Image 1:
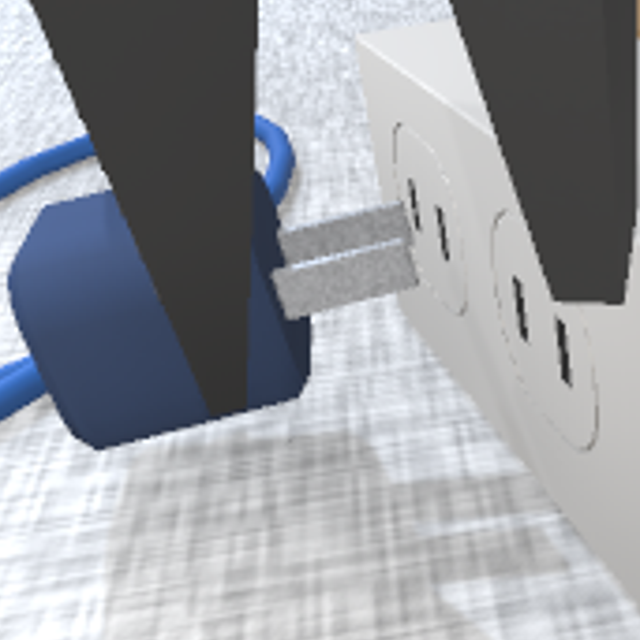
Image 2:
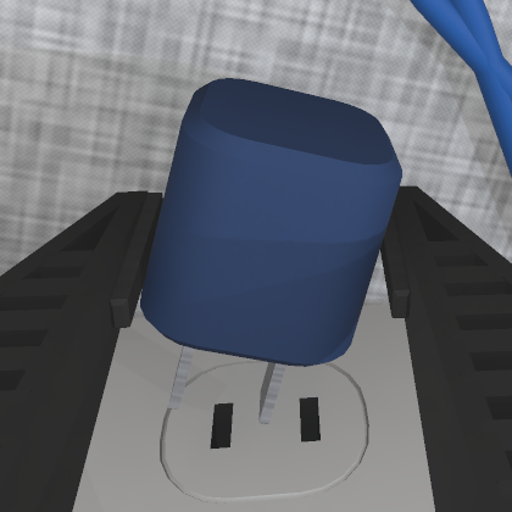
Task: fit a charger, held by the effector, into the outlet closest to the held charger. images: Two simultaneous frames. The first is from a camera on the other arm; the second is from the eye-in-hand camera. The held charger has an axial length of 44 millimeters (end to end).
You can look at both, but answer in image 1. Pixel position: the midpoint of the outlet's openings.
x=428, y=219
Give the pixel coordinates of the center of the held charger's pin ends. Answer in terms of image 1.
x=410, y=241
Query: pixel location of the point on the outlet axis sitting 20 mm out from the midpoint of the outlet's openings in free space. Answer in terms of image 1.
x=275, y=252
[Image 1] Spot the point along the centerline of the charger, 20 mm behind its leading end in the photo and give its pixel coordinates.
x=254, y=281
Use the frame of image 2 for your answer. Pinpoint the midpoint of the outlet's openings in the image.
x=266, y=421
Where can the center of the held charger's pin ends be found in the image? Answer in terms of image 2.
x=220, y=402
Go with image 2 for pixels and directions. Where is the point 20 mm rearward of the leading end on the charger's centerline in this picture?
x=253, y=279
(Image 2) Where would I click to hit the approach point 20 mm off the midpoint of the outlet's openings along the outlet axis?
x=263, y=312
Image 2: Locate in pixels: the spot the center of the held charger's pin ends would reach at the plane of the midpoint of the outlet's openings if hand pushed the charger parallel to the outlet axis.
x=221, y=424
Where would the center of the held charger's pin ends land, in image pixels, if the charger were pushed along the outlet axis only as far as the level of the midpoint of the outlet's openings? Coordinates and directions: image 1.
x=442, y=234
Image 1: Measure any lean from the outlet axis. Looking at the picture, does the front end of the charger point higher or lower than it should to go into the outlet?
higher
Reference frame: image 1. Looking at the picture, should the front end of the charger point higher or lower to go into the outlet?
lower
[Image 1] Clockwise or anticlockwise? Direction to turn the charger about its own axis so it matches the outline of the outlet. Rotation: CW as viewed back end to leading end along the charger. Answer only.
Anticlockwise
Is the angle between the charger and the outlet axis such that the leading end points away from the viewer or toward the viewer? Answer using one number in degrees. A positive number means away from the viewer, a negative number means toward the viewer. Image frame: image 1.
-17
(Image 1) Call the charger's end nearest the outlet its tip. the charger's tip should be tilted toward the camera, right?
no
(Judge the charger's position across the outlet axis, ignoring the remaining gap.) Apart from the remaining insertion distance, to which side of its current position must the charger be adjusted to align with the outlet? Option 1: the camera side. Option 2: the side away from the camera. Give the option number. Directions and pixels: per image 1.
2
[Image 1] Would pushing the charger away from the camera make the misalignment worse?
No
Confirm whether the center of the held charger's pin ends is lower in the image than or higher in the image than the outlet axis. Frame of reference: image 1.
Lower
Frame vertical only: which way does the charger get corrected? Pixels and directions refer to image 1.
Toward the top
